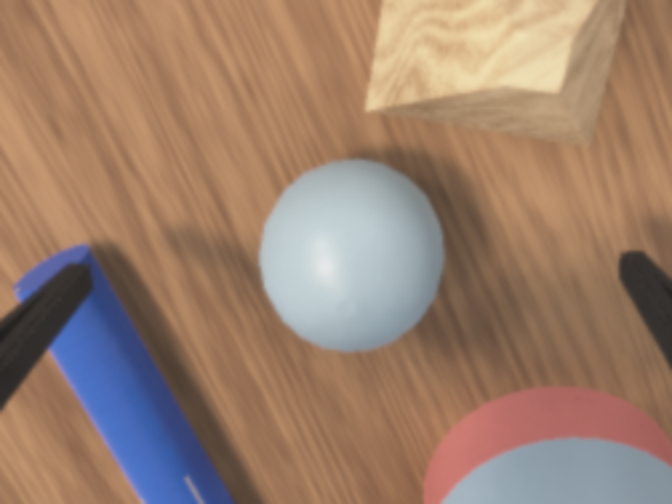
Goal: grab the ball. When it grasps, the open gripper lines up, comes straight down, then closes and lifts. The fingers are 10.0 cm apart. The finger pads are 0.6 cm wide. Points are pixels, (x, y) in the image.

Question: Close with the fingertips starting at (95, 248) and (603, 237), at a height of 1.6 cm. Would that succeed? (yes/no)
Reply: yes
